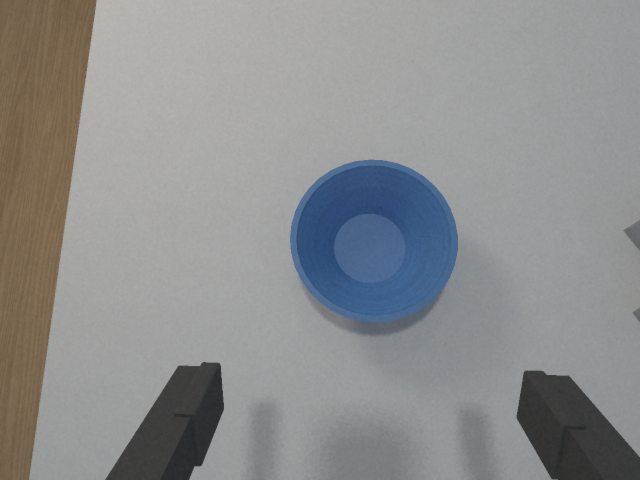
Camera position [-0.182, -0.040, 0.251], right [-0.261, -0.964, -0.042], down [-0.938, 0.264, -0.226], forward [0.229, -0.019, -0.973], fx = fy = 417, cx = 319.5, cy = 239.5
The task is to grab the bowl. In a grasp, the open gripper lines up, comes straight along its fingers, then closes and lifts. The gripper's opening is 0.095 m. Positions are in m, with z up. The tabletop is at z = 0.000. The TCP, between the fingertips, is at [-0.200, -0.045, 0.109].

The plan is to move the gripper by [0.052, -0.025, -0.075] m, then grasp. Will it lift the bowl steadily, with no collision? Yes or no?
No
